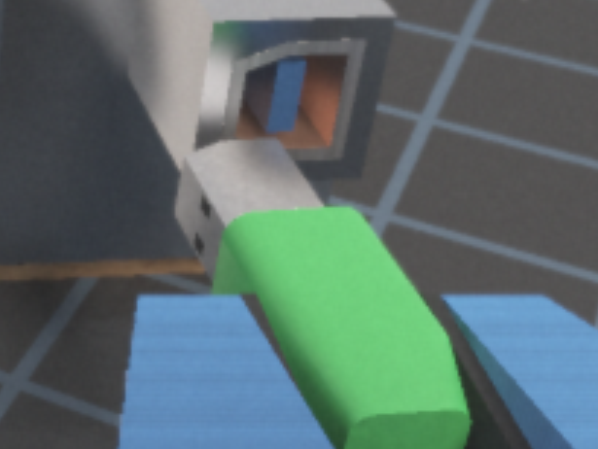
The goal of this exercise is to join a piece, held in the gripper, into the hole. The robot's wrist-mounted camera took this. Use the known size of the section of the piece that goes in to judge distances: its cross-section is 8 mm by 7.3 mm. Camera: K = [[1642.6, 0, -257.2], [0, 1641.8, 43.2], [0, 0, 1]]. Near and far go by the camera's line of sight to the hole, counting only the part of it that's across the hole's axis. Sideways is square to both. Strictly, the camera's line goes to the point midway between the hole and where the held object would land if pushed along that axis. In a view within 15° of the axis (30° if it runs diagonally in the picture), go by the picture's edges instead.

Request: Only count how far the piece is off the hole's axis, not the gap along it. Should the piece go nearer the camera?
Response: Yes

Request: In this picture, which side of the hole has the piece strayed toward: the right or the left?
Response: It has strayed toward the left.

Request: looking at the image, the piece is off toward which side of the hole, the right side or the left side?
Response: the left side

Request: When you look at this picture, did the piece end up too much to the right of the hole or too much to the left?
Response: left

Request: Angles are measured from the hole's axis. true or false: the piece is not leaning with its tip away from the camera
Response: true

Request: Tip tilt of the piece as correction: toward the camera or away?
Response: As correction, the tip should be tilted 2° away from the camera.

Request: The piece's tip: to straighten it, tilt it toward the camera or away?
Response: Away, by 2°.
